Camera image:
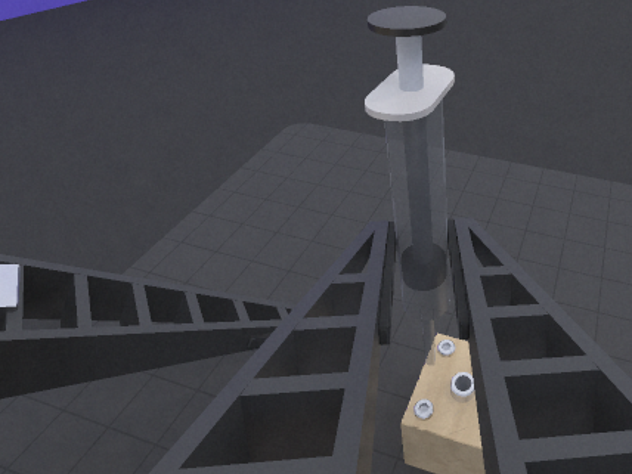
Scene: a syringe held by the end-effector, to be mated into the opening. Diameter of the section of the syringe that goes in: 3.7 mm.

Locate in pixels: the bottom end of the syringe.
[430, 361]

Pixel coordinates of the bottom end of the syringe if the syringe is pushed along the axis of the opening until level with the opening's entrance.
[431, 391]

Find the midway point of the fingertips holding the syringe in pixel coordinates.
[421, 226]

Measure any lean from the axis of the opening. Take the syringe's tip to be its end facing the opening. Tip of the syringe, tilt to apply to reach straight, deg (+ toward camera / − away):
-4°

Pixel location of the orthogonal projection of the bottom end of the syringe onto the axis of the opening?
[464, 352]

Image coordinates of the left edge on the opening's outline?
[454, 383]

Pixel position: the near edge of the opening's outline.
[463, 391]

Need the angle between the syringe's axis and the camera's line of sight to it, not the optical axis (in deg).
37°

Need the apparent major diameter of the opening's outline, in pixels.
17 px

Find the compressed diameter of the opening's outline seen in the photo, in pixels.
16 px

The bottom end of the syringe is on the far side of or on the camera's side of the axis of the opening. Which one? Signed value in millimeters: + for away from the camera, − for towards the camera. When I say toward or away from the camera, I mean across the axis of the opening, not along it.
-3

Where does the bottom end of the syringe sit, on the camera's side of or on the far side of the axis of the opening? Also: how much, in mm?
Camera's side, 3 mm

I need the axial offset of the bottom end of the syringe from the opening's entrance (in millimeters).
16 mm

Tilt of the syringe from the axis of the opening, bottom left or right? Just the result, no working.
Right

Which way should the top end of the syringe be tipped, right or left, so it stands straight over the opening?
It should be tipped right.

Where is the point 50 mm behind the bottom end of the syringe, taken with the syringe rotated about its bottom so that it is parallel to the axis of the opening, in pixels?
[426, 240]
